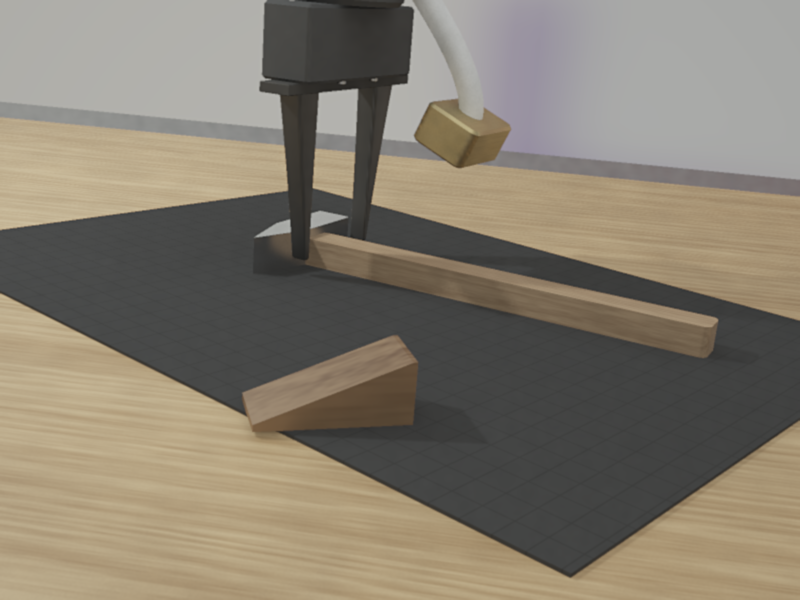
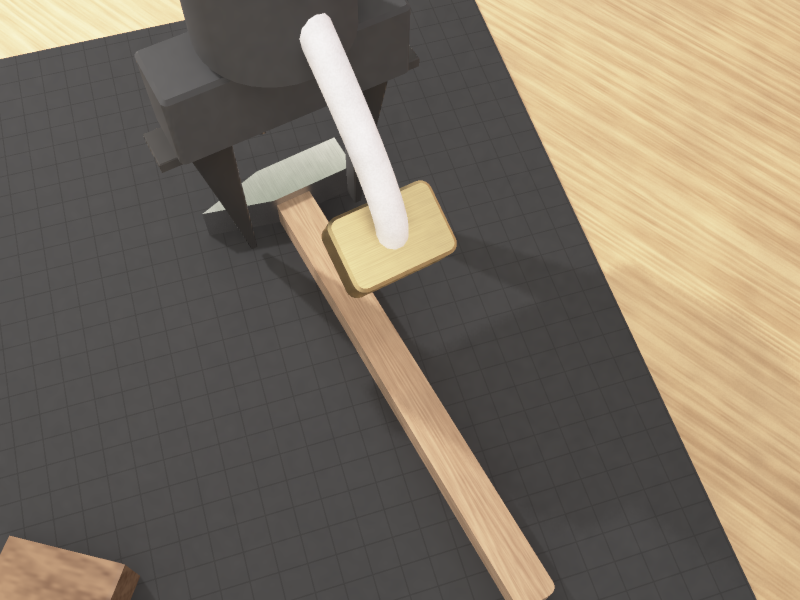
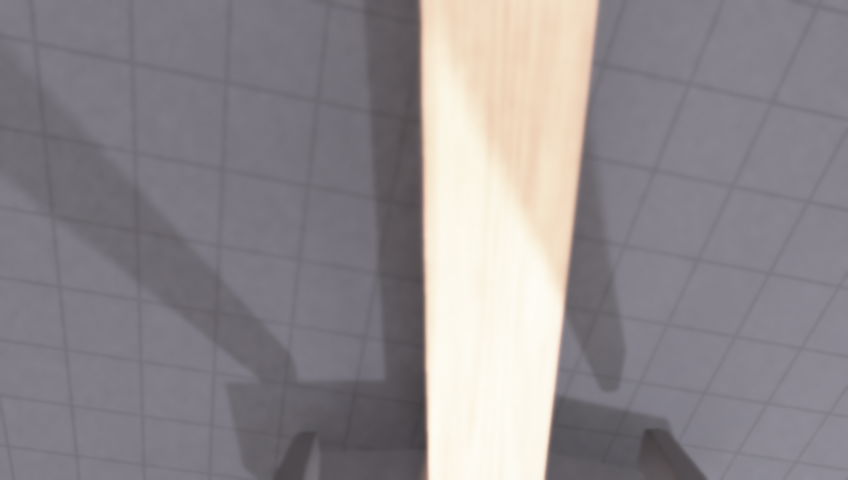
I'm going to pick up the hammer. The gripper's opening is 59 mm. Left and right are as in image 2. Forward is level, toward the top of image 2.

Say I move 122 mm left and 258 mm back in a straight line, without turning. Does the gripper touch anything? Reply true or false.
true
